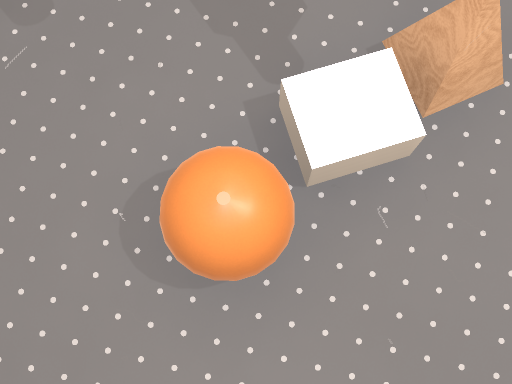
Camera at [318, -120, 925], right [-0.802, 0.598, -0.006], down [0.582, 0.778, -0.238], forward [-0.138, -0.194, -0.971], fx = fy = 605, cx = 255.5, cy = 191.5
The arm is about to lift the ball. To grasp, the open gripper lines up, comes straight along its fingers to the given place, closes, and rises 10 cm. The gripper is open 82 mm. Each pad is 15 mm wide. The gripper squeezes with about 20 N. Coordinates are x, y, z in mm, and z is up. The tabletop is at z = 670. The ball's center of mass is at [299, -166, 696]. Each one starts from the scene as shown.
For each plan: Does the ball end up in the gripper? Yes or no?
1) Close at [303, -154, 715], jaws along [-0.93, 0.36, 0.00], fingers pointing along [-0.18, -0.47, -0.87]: No
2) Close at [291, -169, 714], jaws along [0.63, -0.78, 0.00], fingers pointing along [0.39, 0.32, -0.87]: No
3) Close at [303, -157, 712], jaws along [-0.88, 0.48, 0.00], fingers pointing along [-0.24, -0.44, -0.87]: No
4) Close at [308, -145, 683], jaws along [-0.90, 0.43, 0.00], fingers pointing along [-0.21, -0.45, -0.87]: No
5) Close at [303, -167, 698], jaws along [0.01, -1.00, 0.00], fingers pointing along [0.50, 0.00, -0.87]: Yes
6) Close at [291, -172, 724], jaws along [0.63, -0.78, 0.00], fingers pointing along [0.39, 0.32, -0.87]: No
